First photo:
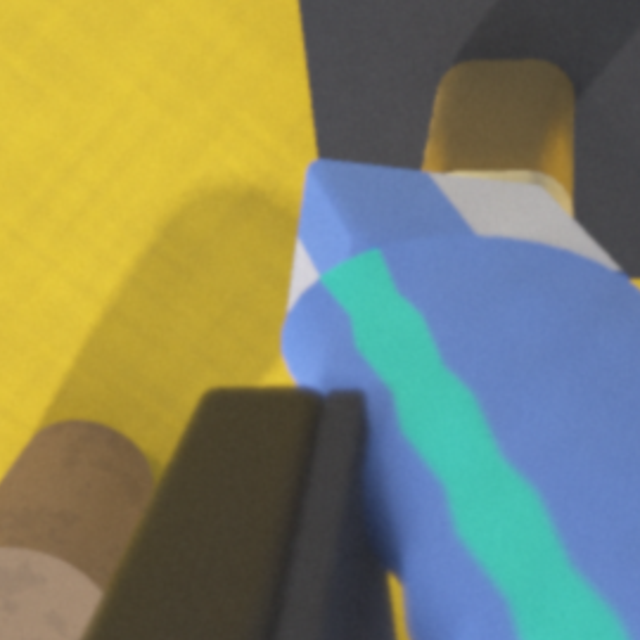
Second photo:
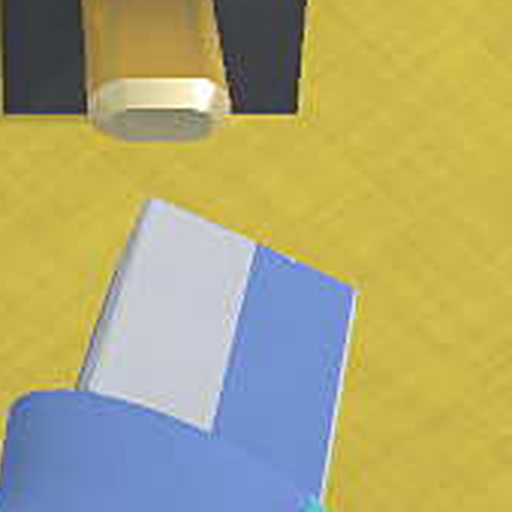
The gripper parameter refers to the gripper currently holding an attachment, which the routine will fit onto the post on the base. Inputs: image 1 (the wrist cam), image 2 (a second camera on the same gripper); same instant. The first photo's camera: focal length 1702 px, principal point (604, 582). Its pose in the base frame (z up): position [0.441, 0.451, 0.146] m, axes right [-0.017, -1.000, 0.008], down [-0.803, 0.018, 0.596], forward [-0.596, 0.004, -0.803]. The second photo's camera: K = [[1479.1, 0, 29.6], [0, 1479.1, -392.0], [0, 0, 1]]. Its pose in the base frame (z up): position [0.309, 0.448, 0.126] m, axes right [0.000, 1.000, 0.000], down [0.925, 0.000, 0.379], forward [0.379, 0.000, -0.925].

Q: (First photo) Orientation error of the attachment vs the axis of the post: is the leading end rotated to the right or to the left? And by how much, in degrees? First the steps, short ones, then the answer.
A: Leading end at (417, 252)
30 mm back along its center line: (562, 460)
If it were straight, that would be at (368, 519)
The difference has a component of 183.2 px to the right
At about 20.33 px/mm, that's 183.2 / 20.33 = 9.0 mm
Its back end leans asin(9.0 / 30) = 17° that way, so its leading end points to the left
=> 17° left

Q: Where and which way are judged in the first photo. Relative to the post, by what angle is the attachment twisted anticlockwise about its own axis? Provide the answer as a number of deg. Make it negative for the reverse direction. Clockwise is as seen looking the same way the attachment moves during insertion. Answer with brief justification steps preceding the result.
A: Across its leading end, its midline runs from (296, 240) to (531, 263)
Matched to the post, that would run from (296, 270) to (533, 234)
So it's rolled about 15° clockwise
=> -15

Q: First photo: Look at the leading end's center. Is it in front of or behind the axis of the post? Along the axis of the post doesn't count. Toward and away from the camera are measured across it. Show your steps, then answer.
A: The first photo: leading end at (417, 252), post at (492, 223)
The second photo: leading end at (230, 283), post at (161, 124)
Let g be the gap along the axis, d the offset away from the first photo's camera, and s the offset to the right in the first photo
s ≈ -4.7 mm
In the first photo it looks 2.4 mm out along the axis: 0.42 g + 0.91 d + 0.04 s = 2.4
In the second photo it looks 11.0 mm out along the axis: 0.67 g - 0.71 d - 0.24 s = 11.0
Solving: g = 11.9 mm, d = -2.7 mm
=> in front

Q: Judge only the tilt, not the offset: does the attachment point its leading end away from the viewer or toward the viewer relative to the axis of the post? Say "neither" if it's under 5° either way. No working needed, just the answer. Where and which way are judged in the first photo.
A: away

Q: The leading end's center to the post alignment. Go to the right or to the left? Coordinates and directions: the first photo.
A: right

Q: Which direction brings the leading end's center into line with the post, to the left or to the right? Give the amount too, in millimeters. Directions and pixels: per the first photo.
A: 4.7 mm right
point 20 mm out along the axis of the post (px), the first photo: (478, 363)
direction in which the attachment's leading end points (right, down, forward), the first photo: [-0.33, -0.50, 0.80]
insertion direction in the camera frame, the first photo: [-0.01, -0.60, 0.80]
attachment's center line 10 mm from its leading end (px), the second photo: (199, 408)
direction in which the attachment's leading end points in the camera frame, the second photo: [0.32, -0.43, 0.85]
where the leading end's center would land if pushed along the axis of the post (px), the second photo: (211, 161)
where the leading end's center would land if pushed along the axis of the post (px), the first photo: (430, 176)
